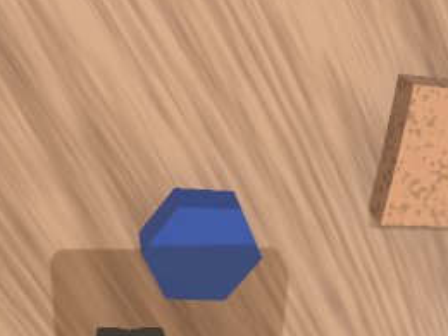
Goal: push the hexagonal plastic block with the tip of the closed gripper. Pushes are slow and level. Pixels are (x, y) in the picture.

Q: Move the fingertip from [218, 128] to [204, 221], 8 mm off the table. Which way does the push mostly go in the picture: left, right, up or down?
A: down

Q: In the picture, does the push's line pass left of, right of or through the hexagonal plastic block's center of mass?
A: Through it

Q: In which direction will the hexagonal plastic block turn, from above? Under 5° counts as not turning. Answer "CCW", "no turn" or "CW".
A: no turn
